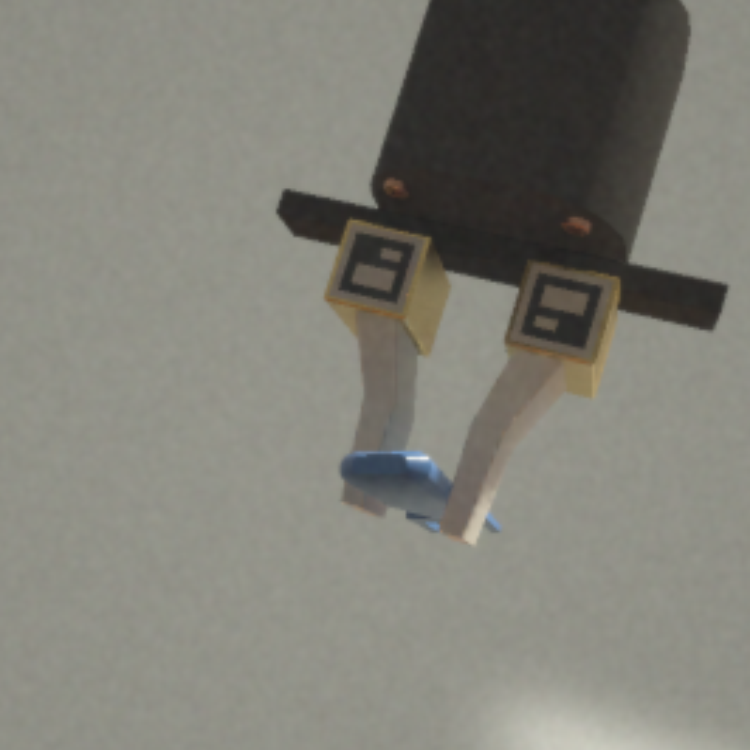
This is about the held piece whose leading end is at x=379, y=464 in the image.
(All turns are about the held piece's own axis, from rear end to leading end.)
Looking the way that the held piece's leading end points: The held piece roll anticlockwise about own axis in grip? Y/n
No
